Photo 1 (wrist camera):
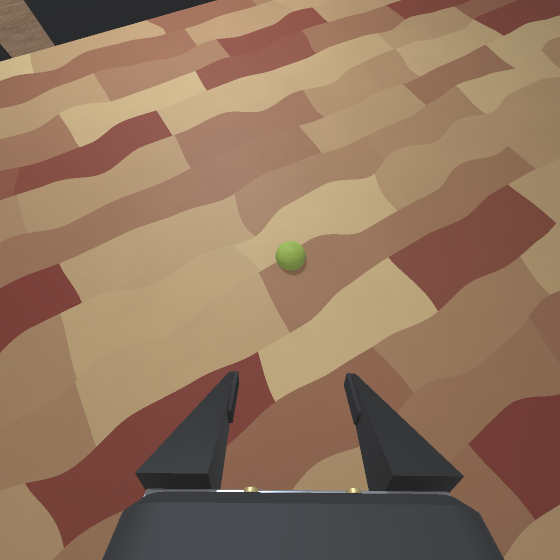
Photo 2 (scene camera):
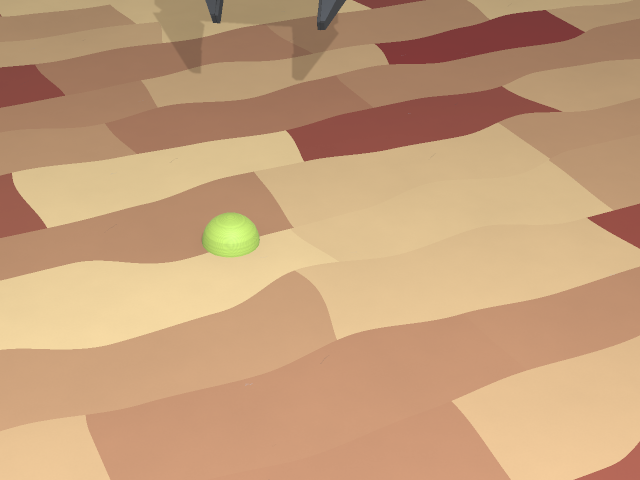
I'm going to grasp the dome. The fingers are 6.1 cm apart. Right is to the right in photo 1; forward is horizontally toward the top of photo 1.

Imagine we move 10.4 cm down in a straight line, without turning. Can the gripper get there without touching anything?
No.
